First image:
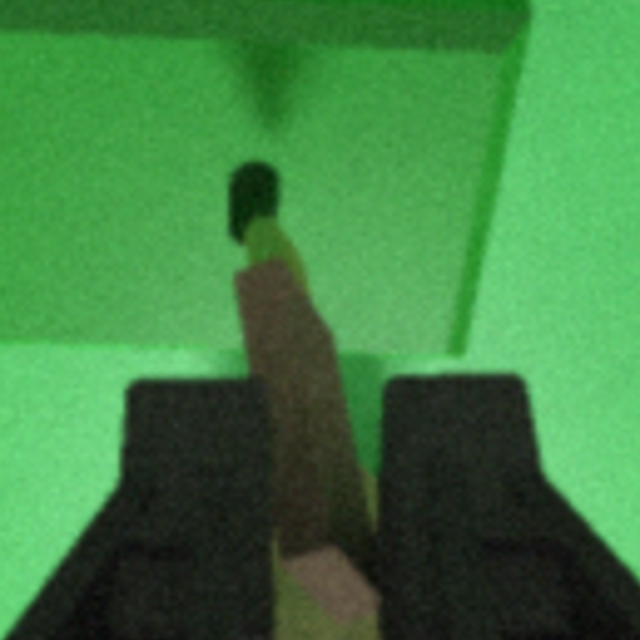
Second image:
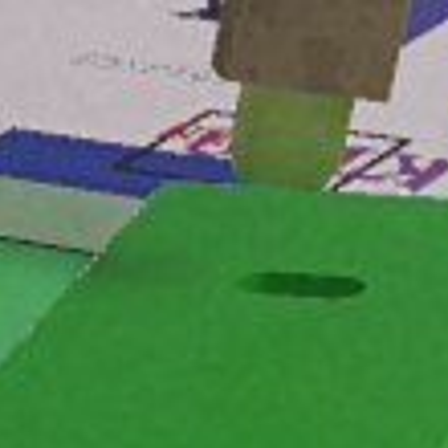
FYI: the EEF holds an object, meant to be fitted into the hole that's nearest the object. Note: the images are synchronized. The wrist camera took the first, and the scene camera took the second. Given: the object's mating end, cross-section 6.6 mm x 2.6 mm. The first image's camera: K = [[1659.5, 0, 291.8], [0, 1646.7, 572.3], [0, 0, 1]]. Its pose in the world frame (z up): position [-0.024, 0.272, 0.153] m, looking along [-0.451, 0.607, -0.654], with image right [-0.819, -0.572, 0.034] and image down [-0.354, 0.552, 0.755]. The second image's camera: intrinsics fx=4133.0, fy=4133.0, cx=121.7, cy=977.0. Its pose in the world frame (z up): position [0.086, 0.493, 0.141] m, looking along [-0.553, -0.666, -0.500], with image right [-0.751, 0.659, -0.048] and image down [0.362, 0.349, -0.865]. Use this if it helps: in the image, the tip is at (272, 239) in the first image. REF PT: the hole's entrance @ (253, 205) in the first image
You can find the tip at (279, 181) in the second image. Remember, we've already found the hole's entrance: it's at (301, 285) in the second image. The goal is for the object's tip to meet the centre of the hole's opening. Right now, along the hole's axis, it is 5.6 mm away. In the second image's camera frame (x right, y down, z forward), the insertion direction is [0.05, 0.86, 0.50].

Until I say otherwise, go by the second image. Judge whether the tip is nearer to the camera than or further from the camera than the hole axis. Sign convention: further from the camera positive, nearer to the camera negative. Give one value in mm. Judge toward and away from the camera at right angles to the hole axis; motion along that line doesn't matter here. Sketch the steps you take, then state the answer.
The second image: tip at (279, 181), hole at (301, 285)
The first image: tip at (272, 239), hole at (253, 205)
Let g be the gap along the axis, d the offset away from the second image's camera, and s the offset to the right in the second image
s ≈ -1.0 mm
In the second image it looks 5.7 mm out along the axis: 0.94 g + 0.35 d = 5.7
In the first image it looks 1.2 mm across the axis (right is positive): 0.98 d + 0.21 s = 1.2
Solving: g = 5.5 mm, d = 1.4 mm
Final answer: 1.4
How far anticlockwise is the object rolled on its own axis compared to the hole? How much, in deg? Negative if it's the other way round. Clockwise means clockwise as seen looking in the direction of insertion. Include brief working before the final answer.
Across its tip, its midline runs from (235, 176) to (322, 187)
Matched to the hole, that would run from (236, 170) to (322, 193)
So it's rolled about 27° anticlockwise
Final answer: 27
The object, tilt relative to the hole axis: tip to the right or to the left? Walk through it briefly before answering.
Tip at (279, 181)
10 mm back along its center line: (315, 6)
If it were straight, that would be at (274, 6)
The difference has a component of 41.5 px to the right
At about 18.22 px/mm, that's 41.5 / 18.22 = 2.3 mm
Its rear end leans asin(2.3 / 10) = 13° that way, so its tip points to the left
Final answer: left
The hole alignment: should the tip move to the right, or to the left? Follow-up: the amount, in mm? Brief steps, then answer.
Tip at (279, 181), hole at (301, 285)
Gap along the axis ≈ 5.6 mm
Pushed straight in, it lands at (282, 276)
Its miss has a component of 18.6 px to the left
Scale that way ≈ 17.69 px/mm
Offset = 18.6 / 17.69 = 1.1 mm
Final answer: right, 1.1 mm
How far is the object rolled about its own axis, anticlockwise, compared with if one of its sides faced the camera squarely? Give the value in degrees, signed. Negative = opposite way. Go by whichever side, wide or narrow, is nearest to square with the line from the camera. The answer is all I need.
15
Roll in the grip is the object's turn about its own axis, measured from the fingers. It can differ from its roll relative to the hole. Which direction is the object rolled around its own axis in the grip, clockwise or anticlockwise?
anticlockwise
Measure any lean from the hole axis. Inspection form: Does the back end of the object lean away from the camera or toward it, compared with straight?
The back end leans 4° away from the camera.
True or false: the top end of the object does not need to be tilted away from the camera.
True
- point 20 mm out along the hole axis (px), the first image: (259, 399)
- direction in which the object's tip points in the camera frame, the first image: [-0.15, -0.87, 0.48]
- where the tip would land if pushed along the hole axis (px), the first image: (270, 189)
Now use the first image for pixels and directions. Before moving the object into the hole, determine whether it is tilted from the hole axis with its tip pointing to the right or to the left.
left
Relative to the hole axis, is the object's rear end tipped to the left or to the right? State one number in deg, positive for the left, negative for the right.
-6
